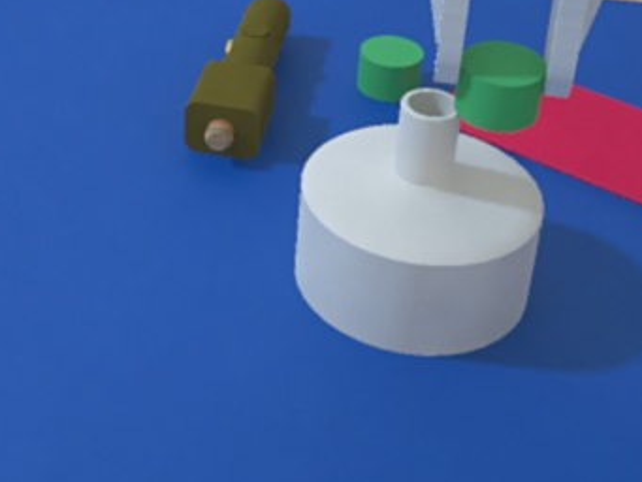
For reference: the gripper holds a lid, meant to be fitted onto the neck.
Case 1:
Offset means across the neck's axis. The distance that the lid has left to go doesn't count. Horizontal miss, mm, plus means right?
13 mm
